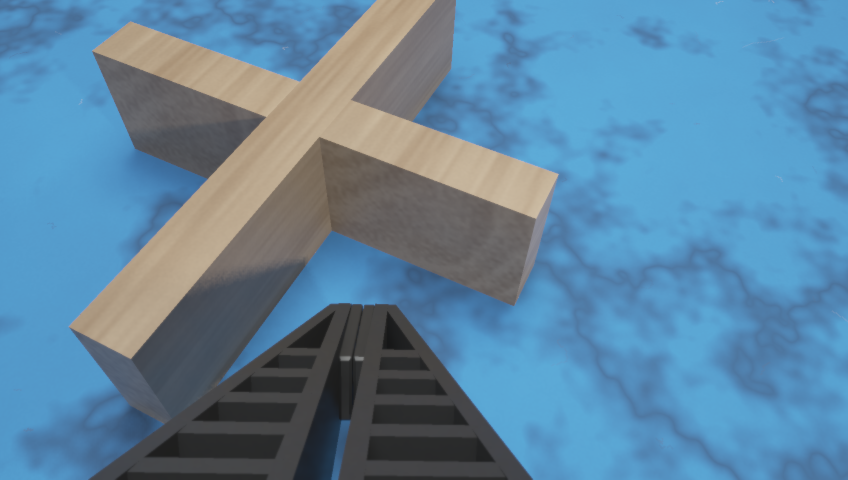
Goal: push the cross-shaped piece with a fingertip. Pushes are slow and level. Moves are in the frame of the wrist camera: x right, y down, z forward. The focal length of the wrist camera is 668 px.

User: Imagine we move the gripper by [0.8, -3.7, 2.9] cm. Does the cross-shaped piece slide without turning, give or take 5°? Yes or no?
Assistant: No
